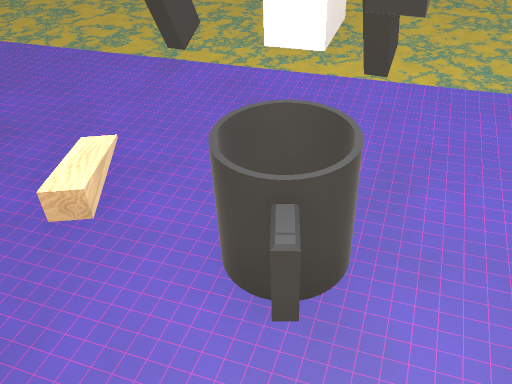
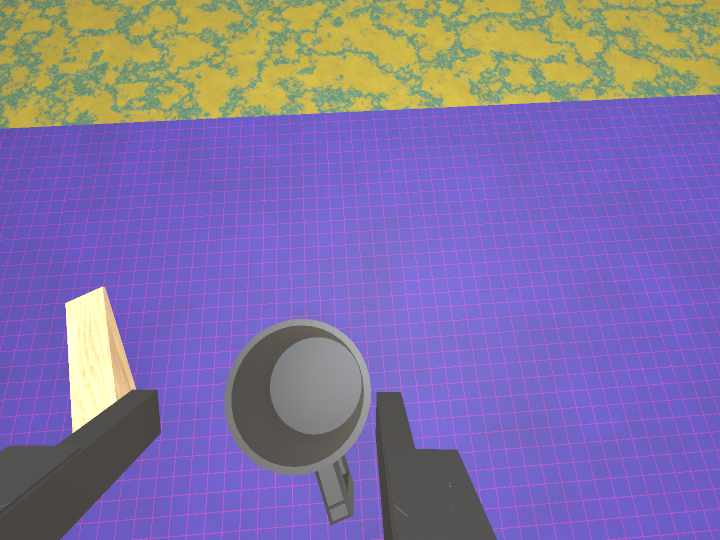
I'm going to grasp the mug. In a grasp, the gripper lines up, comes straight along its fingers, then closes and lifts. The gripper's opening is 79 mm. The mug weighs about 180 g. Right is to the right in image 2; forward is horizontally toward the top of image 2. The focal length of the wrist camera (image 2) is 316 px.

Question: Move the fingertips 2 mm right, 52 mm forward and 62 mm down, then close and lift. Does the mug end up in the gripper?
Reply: No
